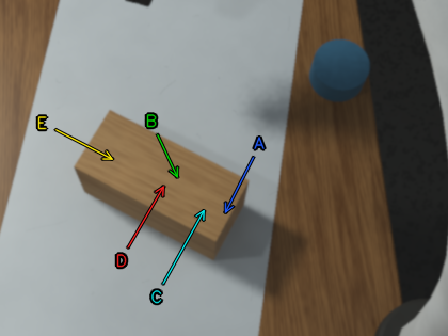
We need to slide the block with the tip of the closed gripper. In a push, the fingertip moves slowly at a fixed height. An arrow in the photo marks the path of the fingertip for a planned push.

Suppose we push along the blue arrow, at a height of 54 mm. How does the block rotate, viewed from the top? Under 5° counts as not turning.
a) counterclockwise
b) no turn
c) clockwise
c

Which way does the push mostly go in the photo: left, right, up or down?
down
